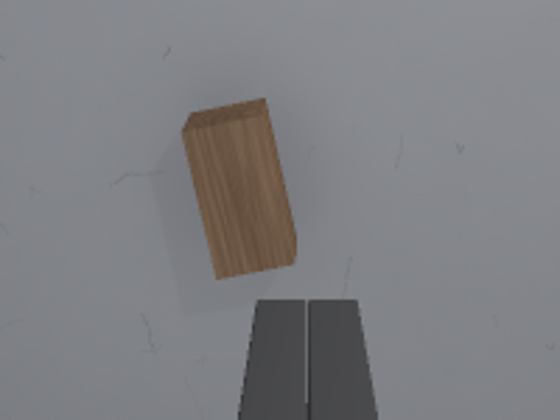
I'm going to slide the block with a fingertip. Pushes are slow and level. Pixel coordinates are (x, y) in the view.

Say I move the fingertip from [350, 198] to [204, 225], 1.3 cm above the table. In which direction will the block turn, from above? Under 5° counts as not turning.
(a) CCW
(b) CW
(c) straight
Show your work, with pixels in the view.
In the view, it goes mostly left.
The center of mass is at [241, 186].
The push's line passes below the center of mass.
Pushing left, below the center of mass, turns it clockwise.
Answer: b
